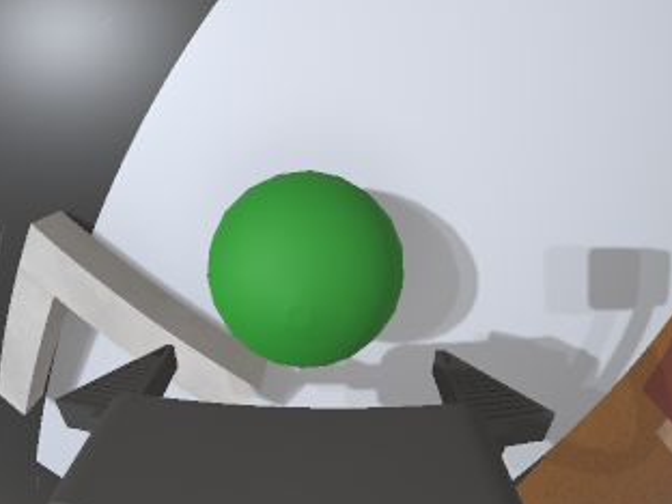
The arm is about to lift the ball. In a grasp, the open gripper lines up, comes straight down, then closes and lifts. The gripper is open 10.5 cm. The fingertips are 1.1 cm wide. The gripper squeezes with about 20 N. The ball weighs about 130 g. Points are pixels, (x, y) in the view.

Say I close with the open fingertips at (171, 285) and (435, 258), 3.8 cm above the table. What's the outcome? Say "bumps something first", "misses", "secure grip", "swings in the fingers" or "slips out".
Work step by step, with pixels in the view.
Way in: clear.
The fingers overlap it by 3.5 cm from their tips.
Width at the pads: 7.3 cm
Once gripped, the pads press on it about 5° from head-on.
Weight: about 130 g
Center of mass: (305, 268), 0.2 cm horizontally from the middle of where it's gripped
The pads can hold that.
Answer: secure grip
